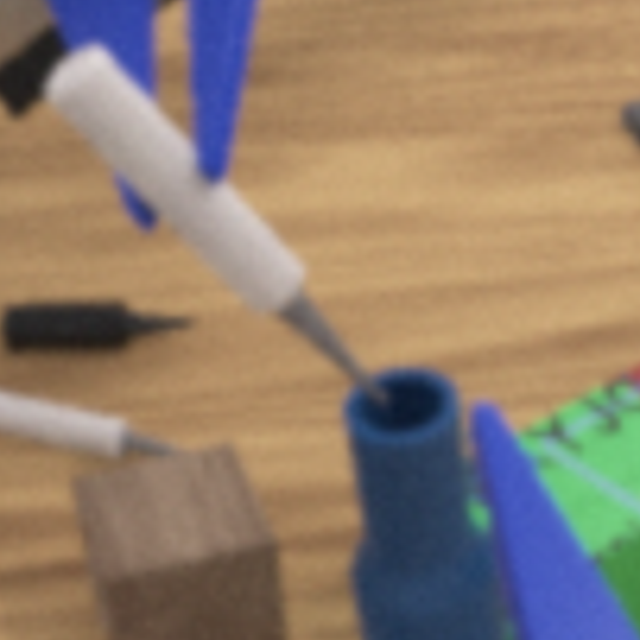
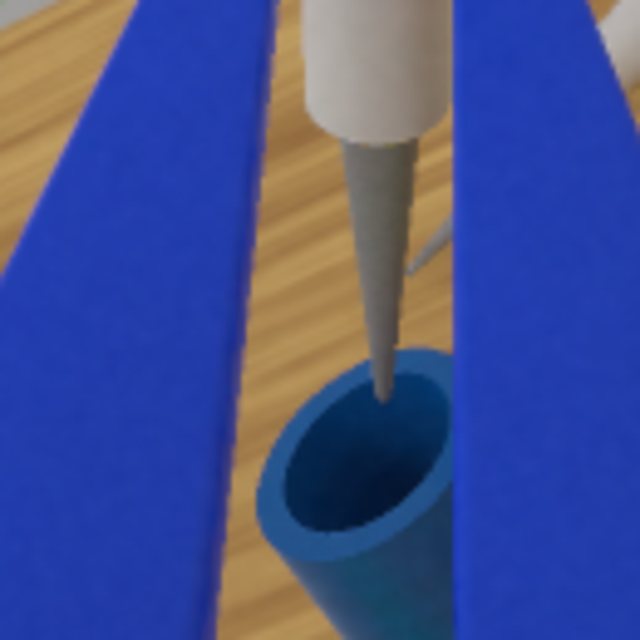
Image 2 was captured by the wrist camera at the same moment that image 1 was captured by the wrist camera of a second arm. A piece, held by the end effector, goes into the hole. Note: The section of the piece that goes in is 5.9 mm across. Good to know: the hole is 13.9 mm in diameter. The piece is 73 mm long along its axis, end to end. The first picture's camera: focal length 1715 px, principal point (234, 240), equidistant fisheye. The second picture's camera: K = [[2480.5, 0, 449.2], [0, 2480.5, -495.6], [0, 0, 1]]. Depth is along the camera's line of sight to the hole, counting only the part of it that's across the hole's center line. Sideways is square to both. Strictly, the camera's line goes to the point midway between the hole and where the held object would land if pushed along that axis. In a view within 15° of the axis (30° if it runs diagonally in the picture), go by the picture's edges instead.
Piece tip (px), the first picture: (382, 400)
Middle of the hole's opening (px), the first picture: (401, 404)
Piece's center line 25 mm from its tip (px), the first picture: (284, 297)
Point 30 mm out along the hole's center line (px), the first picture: (378, 247)
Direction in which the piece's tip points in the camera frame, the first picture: [0.62, 0.65, 0.44]
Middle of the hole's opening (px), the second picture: (366, 450)
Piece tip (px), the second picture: (383, 394)
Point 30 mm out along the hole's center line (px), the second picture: (152, 155)
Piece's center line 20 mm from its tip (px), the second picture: (380, 178)
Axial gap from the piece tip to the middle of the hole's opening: 2.7 mm
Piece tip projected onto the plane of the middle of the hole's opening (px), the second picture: (401, 420)
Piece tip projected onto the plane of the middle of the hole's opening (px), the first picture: (384, 413)
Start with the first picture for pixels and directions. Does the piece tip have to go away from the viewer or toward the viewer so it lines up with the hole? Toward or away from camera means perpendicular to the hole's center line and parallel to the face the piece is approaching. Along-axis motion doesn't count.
Away
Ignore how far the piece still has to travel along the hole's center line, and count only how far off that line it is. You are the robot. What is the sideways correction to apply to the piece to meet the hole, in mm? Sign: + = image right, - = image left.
+2.8 mm
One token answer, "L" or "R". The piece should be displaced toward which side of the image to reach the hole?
R
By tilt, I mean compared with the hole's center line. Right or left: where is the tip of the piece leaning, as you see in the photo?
right
